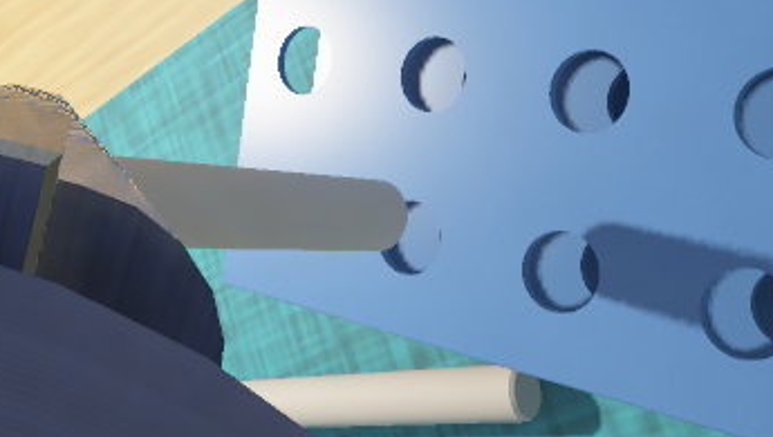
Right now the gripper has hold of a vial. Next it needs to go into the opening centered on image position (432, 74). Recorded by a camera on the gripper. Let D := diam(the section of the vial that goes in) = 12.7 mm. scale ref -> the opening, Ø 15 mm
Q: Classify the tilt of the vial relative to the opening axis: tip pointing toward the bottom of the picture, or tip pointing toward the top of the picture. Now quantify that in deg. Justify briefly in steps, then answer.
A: Tip at (380, 215)
50 mm back along its center line: (186, 205)
If it were straight, that would be at (181, 217)
The difference has a component of 12.4 px toward the top of the picture
At about 6.8 px/mm, that's 12.4 / 6.8 = 1.8 mm
Its rear end leans asin(1.8 / 50) = 2° that way, so its tip points toward the bottom of the picture
Answer: down, 2°
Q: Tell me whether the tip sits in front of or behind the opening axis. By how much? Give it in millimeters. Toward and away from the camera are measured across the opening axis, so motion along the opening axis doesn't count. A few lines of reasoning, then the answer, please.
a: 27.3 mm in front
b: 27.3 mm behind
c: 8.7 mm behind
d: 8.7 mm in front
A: Tip at (380, 215), opening at (432, 74)
Gap along the axis ≈ 26.2 mm
Pushed straight in, it lands at (459, 215)
Its miss has a component of 38.5 px toward the viewer
Scale that way ≈ 4.45 px/mm
Offset = 38.5 / 4.45 = 8.7 mm
Answer: d
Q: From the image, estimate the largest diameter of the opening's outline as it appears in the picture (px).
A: 77 px
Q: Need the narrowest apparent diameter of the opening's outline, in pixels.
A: 64 px
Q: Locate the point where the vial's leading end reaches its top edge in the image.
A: (383, 183)
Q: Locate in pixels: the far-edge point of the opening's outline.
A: (400, 73)
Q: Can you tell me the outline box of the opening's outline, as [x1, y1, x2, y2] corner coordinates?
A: [400, 36, 466, 112]
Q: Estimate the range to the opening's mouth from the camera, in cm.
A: 23.9 cm
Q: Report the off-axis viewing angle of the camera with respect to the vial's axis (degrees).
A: 34°
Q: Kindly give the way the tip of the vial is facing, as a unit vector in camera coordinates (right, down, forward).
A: [0.69, 0.05, 0.72]
